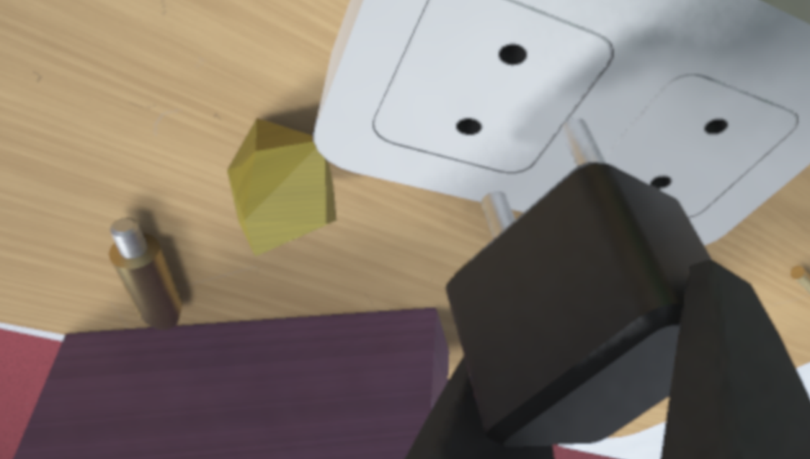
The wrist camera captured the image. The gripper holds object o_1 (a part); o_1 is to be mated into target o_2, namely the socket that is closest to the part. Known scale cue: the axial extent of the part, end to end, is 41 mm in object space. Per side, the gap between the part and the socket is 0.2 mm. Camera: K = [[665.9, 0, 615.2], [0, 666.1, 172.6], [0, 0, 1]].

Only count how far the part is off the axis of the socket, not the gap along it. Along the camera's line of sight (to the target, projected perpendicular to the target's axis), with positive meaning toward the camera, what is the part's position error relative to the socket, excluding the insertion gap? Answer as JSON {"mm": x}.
{"mm": -2.6}

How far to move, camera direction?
2.6 mm toward the camera.

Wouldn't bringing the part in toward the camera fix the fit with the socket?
Yes

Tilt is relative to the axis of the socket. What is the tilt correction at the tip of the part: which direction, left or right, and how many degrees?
Right, 15.4°

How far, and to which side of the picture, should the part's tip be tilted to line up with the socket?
15.4° to the right

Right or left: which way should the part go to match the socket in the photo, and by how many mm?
Left, 6.6 mm

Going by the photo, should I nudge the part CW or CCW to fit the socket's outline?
Nudge it 20.1° CCW.

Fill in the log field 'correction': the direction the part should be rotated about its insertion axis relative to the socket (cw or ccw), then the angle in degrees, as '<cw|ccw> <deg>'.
ccw 20.1

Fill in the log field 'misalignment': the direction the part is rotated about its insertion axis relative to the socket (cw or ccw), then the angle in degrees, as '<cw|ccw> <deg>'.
cw 20.1
